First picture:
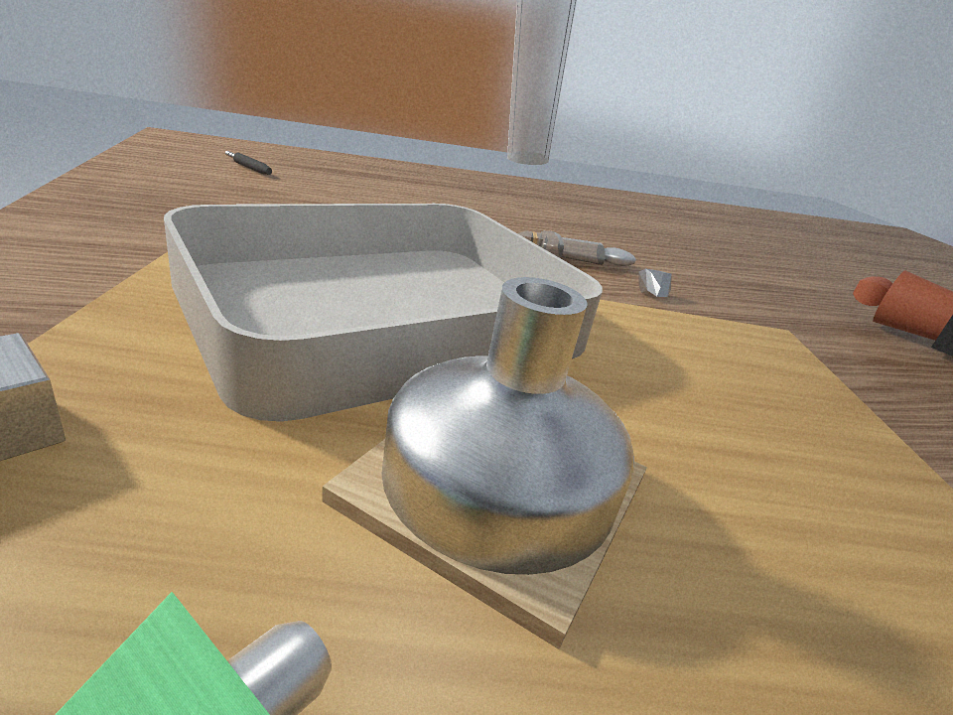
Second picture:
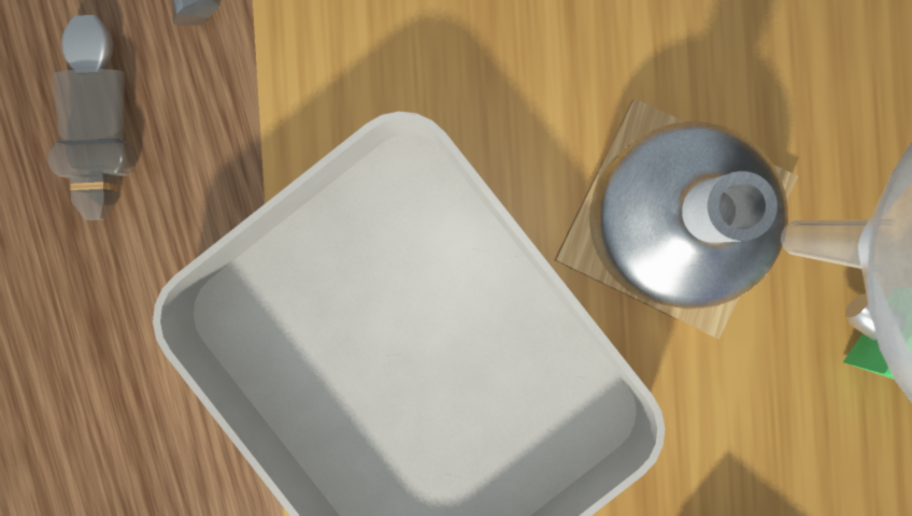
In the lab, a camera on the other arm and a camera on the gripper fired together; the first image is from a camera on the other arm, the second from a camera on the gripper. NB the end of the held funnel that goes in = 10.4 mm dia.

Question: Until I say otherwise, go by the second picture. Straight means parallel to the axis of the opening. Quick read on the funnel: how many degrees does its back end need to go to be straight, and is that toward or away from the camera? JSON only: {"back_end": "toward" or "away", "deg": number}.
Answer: {"back_end": "toward", "deg": 3}
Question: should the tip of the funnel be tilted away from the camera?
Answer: yes
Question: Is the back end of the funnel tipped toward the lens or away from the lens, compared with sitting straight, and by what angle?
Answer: Away from the lens, 3°
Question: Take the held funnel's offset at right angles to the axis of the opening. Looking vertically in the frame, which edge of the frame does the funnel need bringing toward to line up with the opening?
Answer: The top edge
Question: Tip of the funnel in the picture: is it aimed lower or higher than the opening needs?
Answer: higher
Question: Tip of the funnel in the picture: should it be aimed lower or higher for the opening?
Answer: lower
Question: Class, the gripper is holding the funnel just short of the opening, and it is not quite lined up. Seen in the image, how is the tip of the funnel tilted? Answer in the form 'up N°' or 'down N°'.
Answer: up 5°
